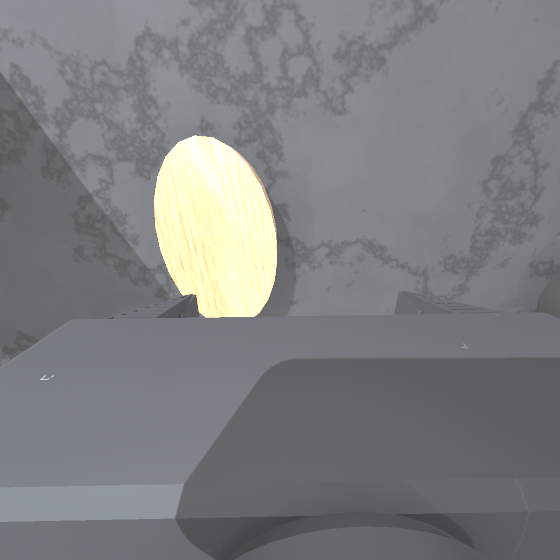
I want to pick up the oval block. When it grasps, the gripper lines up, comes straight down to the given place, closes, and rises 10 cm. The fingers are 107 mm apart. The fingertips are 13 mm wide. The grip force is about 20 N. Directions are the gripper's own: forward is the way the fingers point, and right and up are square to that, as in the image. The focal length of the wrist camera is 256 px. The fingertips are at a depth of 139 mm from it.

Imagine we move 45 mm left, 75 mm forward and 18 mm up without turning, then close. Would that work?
Yes
